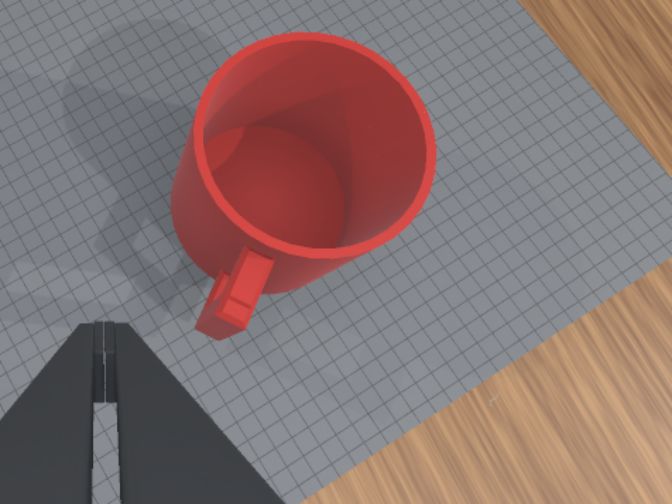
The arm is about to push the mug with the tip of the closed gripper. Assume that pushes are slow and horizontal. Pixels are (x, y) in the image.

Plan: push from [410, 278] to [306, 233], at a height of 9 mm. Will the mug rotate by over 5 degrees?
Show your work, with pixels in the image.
In the image, it goes mostly left.
The center of mass is at [273, 193]. Projected to the push's height, it's at [258, 211].
The push's line passes through the center of mass.
Pushing left, through the center of mass, slides it with almost no turn.
Answer: No
